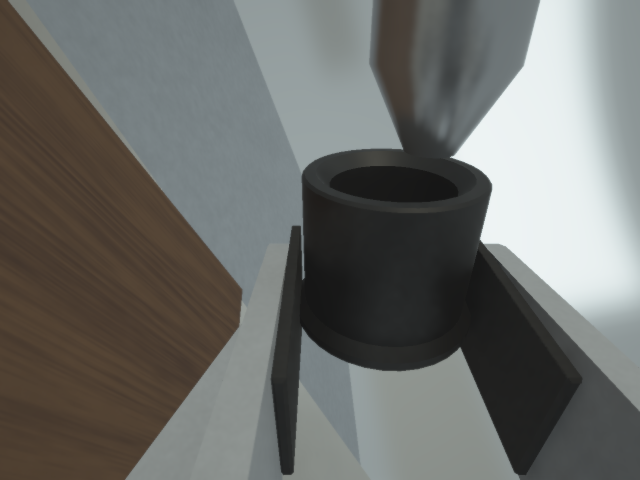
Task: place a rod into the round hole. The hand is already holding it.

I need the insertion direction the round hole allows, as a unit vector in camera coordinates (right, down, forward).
[0.00, 0.87, 0.49]
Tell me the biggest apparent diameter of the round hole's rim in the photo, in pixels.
132 px
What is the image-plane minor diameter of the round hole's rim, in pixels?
41 px
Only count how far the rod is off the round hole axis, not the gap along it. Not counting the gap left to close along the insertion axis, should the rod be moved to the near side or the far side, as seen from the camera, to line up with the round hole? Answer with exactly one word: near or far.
far
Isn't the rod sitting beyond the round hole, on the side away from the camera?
No
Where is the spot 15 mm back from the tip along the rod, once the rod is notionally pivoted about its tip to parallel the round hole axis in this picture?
[450, 8]
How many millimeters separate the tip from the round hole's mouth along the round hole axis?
3.7 mm
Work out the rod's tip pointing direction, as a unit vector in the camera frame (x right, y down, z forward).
[0.00, 0.87, 0.48]
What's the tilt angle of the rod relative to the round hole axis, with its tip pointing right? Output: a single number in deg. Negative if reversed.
0
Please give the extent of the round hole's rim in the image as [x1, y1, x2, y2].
[329, 154, 461, 196]
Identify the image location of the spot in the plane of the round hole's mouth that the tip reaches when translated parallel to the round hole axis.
[425, 179]
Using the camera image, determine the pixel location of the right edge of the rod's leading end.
[455, 152]
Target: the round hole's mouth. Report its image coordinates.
[393, 171]
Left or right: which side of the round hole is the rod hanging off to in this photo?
right
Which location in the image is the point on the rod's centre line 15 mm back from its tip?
[450, 8]
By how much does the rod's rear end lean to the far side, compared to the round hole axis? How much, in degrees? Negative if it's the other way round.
0
